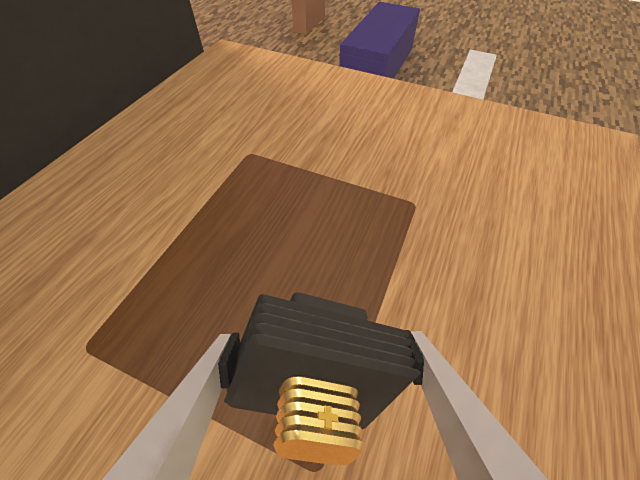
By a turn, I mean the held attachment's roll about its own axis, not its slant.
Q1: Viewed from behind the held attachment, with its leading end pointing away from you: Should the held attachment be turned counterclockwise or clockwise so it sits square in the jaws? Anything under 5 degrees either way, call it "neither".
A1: counterclockwise
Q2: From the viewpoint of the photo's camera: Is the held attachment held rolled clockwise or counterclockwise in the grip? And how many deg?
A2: clockwise, 22 degrees
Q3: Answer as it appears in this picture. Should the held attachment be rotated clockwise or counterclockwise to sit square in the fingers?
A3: counterclockwise
